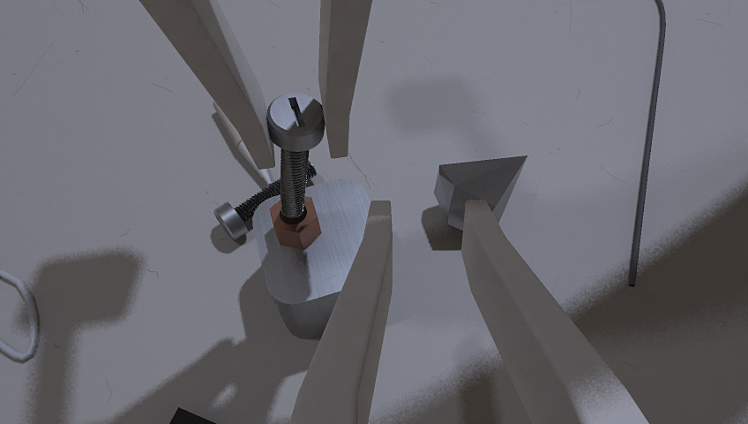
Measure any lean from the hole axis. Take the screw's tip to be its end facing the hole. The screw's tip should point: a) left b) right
b
